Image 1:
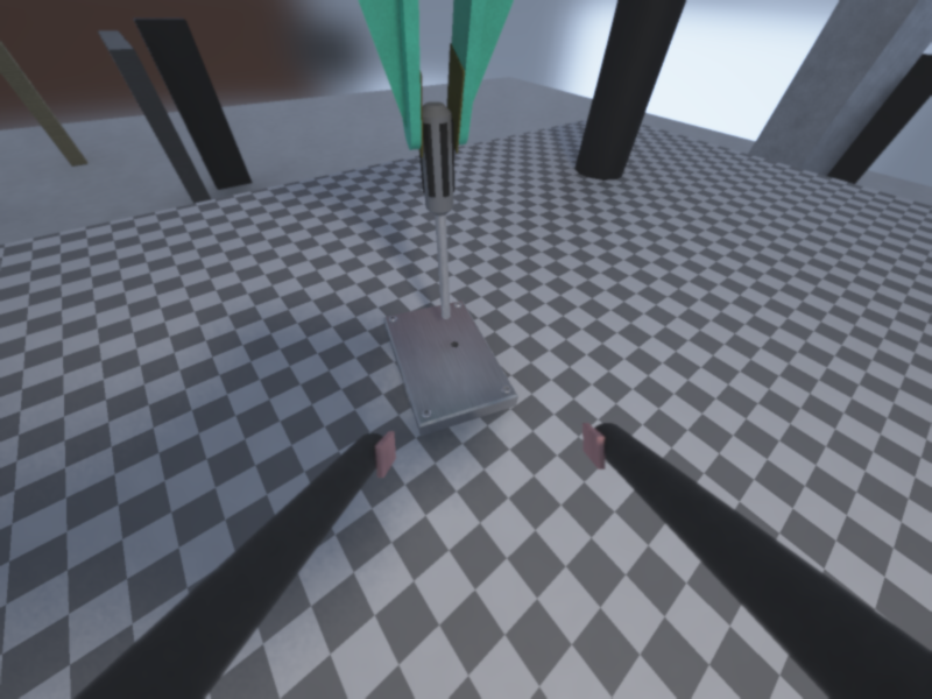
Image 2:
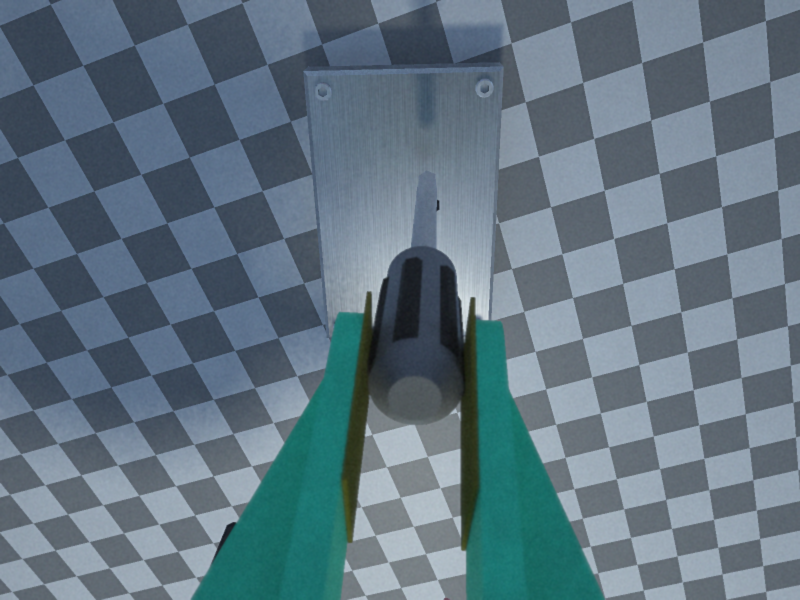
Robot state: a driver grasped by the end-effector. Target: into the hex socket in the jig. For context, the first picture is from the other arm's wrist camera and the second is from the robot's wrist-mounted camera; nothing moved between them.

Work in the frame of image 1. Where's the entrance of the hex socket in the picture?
x=454, y=344
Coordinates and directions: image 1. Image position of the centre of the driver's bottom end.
x=446, y=316
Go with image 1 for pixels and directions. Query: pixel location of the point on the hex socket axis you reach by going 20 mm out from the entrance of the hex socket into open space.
x=455, y=321
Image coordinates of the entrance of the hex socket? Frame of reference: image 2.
x=431, y=205
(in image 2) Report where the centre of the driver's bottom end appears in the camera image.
x=427, y=179
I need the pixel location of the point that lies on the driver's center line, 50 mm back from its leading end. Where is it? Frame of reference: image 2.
x=423, y=241
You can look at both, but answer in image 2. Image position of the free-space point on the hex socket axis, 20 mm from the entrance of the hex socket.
x=433, y=227
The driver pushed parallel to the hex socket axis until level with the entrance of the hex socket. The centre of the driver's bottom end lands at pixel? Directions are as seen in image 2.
x=426, y=166
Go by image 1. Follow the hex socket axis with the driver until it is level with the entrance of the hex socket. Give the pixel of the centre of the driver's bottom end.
x=446, y=332
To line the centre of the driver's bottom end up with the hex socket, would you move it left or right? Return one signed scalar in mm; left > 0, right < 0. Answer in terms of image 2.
-1
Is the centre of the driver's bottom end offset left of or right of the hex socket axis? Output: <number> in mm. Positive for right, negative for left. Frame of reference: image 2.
-1
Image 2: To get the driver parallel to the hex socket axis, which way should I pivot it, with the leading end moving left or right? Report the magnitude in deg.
left, 2°
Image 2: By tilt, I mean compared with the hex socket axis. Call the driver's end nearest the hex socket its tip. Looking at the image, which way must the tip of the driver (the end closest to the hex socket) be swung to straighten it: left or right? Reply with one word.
left
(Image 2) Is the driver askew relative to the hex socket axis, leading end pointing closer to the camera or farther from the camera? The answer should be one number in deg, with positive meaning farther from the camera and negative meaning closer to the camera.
1
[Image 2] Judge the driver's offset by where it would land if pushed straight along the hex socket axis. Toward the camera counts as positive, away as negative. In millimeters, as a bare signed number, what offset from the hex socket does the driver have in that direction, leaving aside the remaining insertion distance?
12
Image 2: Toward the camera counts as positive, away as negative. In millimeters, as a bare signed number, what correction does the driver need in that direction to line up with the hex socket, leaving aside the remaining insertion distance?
-12
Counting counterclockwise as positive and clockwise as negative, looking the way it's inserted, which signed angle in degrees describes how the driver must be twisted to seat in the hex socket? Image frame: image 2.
-5°
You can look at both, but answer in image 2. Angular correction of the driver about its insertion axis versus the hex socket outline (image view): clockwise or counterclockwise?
clockwise
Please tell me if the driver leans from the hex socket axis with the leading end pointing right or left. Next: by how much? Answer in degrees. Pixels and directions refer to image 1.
right, 2°
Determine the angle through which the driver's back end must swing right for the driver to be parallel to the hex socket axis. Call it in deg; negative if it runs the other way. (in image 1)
2
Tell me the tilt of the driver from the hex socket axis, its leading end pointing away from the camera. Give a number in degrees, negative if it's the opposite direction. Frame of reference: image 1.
0
